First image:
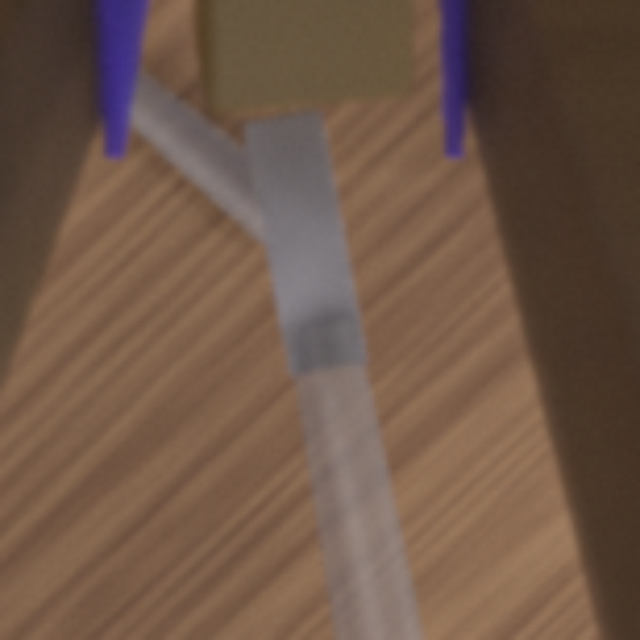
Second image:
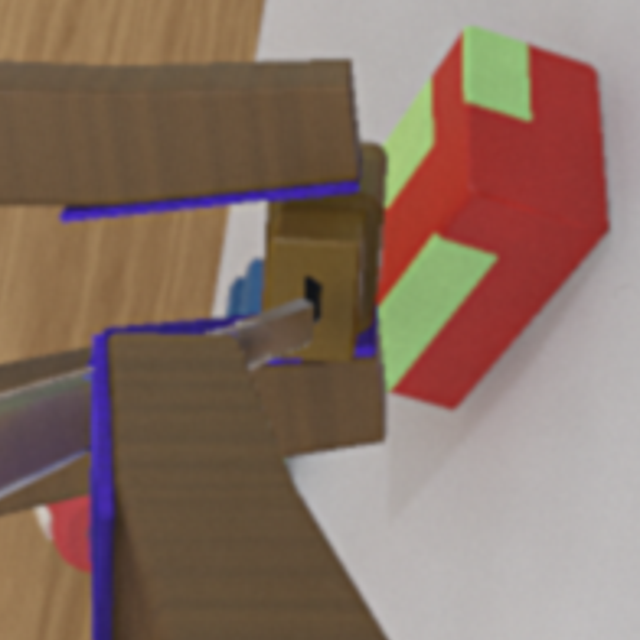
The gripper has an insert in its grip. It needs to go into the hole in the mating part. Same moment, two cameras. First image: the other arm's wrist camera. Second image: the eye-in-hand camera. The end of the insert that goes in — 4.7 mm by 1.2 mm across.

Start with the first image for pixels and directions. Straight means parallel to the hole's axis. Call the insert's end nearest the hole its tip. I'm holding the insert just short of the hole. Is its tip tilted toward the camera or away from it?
Away from the camera.

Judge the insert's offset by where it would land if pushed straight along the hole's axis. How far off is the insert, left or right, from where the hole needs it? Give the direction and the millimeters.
1.2 mm left

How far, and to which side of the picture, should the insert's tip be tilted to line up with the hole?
9.3° to the right

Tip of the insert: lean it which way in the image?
Right

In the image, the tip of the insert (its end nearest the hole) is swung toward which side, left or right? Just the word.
left
